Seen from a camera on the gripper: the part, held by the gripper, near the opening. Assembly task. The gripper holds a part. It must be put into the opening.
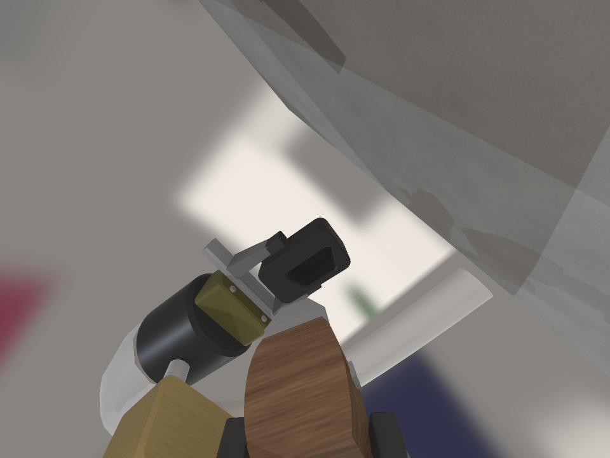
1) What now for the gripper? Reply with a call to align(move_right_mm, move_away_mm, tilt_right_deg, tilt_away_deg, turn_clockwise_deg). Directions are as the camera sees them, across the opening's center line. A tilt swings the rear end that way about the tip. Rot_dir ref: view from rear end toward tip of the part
align(11.9, -8.2, -6, -2, -15)
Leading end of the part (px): x=296, y=307
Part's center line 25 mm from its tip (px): x=300, y=344
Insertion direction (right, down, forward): [-0.02, -0.36, 0.93]
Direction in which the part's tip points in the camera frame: [-0.12, -0.39, 0.91]
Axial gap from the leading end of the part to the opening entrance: 28 mm
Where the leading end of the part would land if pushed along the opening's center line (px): x=297, y=280
